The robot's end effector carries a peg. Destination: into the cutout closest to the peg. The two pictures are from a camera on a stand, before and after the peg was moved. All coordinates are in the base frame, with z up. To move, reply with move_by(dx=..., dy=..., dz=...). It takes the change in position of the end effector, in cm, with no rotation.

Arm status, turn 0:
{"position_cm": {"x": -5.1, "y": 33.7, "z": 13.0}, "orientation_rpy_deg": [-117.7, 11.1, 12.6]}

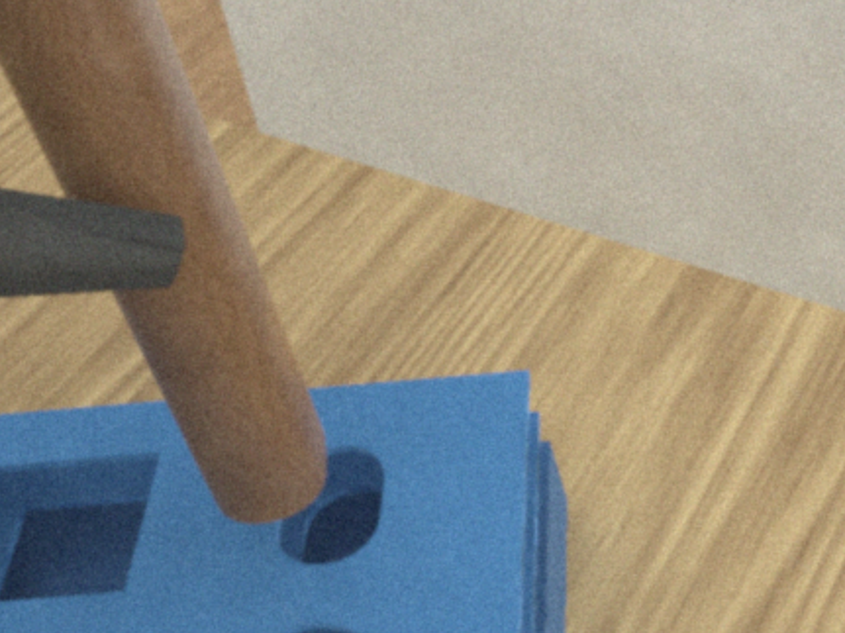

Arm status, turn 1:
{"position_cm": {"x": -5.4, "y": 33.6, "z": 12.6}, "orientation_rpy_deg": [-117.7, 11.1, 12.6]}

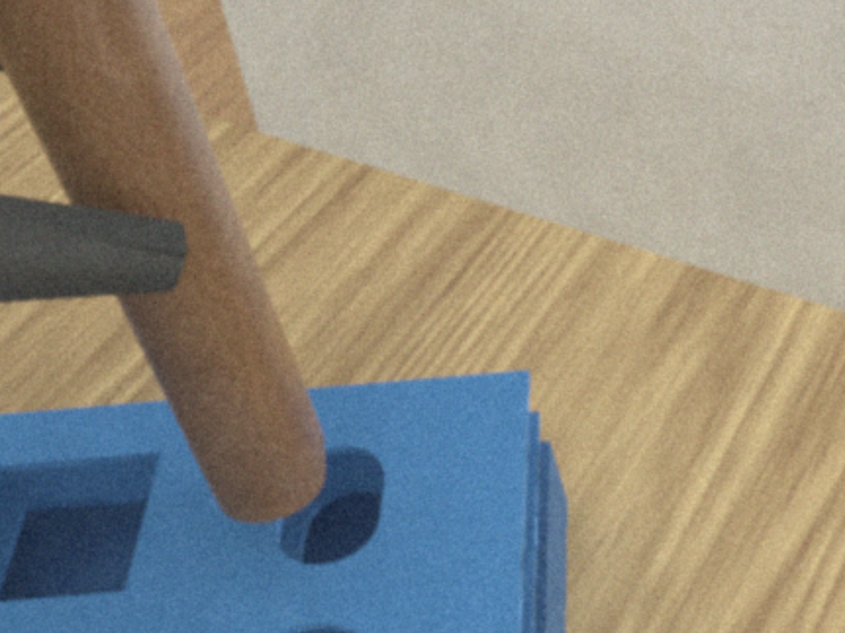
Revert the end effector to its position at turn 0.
move_by(dx=0.3, dy=0.1, dz=0.4)
